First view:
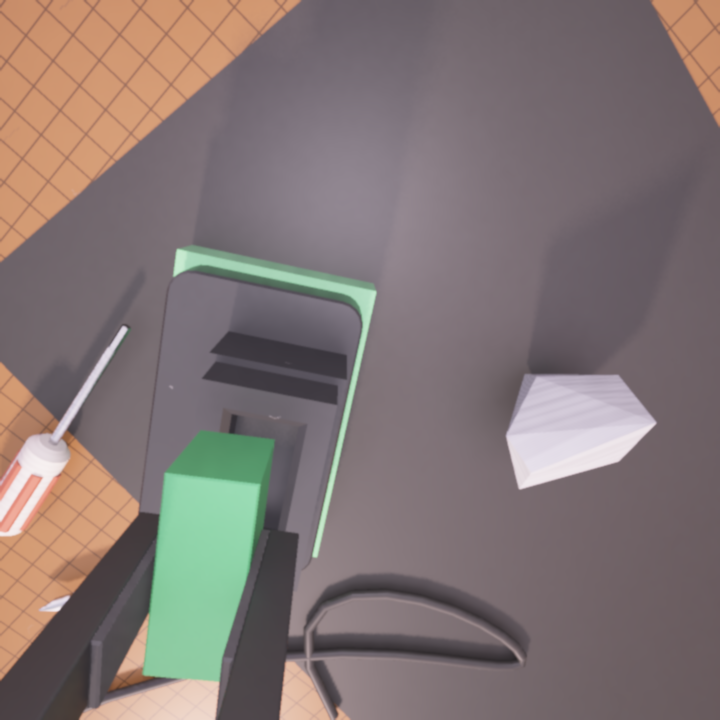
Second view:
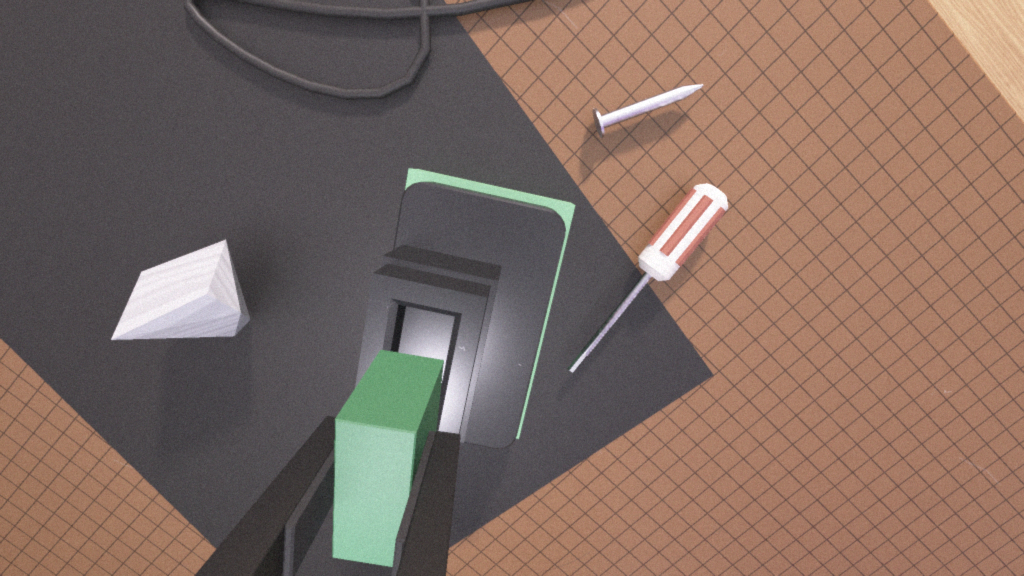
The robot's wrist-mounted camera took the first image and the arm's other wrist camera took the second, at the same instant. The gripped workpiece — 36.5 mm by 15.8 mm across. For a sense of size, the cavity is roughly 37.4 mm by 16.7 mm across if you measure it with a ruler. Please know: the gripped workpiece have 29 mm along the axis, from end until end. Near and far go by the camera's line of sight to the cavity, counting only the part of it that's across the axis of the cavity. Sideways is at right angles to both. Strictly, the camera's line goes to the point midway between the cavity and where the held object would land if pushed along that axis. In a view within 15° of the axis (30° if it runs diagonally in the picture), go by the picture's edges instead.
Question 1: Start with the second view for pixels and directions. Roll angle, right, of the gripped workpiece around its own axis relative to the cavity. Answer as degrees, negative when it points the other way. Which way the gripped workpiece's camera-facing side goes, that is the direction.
-3
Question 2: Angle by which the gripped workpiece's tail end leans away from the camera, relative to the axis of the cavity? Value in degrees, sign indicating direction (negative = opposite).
8
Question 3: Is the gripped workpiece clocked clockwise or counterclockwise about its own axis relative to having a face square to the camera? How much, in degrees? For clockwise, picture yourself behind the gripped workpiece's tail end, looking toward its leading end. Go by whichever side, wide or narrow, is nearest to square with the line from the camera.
counterclockwise, 15°
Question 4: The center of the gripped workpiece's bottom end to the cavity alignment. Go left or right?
left
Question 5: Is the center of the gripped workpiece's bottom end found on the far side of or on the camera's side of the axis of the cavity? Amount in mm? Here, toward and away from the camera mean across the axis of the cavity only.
far side, 3 mm
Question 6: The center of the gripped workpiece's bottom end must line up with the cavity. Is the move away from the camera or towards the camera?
towards
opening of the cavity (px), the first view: (251, 491)
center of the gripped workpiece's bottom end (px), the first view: (228, 515)
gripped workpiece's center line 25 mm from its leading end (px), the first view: (204, 571)
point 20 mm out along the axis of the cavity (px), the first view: (237, 535)
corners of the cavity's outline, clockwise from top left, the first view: (230, 416), (297, 429), (271, 560), (207, 549)
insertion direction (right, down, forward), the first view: [-0.02, -0.26, 0.96]
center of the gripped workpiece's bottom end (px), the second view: (407, 415)
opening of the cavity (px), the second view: (414, 372)
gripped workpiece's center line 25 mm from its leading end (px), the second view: (377, 486)
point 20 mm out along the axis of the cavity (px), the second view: (397, 402)
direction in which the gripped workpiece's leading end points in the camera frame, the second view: [0.06, -0.35, 0.93]
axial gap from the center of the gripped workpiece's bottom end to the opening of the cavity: 19 mm
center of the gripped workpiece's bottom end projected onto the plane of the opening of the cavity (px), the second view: (421, 385)
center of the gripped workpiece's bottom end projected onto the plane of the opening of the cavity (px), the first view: (242, 476)
